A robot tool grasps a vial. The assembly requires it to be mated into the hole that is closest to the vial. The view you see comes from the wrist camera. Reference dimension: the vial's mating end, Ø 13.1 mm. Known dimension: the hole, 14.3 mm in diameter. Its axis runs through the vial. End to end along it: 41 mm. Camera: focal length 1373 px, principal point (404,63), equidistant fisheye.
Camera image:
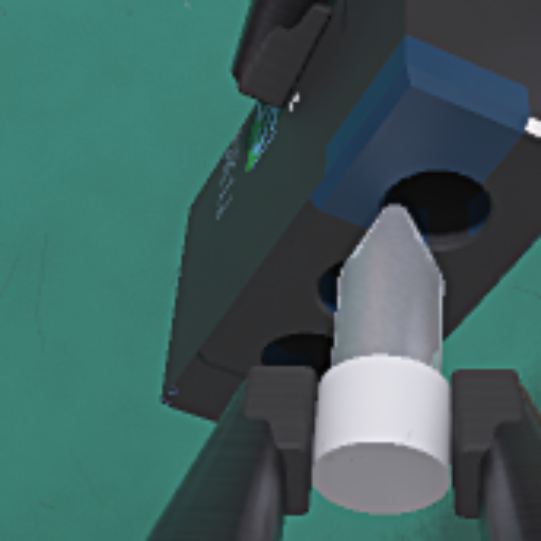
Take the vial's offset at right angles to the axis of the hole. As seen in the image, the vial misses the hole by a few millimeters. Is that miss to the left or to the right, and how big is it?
To the left, 5.4 mm
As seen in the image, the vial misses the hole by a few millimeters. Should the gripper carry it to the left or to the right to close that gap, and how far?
To the right, 5.4 mm
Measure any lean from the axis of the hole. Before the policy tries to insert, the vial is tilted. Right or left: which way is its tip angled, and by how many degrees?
Right, 2 degrees
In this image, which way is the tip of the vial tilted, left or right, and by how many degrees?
Right, 2 degrees
